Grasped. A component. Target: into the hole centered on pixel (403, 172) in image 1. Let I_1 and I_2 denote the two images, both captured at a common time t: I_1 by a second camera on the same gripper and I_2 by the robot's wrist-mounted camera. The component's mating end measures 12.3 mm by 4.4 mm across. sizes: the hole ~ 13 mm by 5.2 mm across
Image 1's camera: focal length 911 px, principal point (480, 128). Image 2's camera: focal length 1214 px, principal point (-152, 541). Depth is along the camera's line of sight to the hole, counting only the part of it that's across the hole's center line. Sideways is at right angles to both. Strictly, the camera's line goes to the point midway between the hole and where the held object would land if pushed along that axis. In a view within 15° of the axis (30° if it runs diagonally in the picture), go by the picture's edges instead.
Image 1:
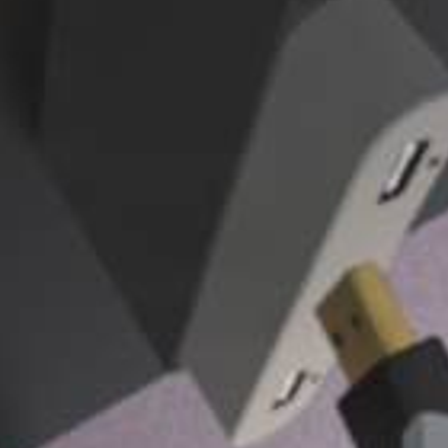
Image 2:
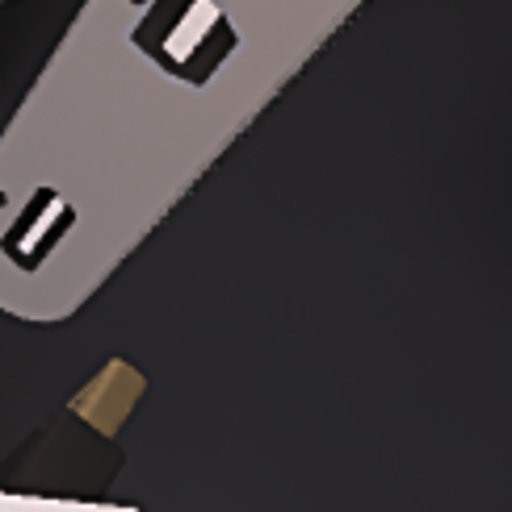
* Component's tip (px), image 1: (343, 285)
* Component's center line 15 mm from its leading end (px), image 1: (401, 401)
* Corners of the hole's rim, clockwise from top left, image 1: (405, 146), (434, 135), (402, 195), (374, 207)
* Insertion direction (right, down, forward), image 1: [-0.60, -0.71, 0.36]
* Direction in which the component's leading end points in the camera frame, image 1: [-0.48, -0.82, 0.31]
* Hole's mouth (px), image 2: (36, 230)
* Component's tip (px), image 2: (102, 398)
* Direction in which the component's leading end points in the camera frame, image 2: [0.52, -0.66, 0.54]
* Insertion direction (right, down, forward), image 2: [0.63, -0.67, 0.40]
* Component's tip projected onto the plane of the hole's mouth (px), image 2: (157, 336)
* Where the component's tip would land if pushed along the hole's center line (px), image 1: (294, 216)
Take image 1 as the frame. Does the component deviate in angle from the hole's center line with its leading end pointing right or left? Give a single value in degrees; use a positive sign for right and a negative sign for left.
+9
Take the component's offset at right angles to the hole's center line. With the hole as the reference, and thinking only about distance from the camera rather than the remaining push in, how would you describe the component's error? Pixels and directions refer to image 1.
Closer to the camera than the target
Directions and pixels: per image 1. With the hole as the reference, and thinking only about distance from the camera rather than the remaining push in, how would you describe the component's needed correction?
Further from the camera
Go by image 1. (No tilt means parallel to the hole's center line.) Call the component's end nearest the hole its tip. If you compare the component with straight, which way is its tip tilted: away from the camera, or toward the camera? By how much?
Toward the camera, 5 degrees
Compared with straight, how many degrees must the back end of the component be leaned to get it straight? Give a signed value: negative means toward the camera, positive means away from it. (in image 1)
-5°
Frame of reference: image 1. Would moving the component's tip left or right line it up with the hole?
Right
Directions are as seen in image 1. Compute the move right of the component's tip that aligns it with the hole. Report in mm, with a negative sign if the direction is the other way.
+14.4
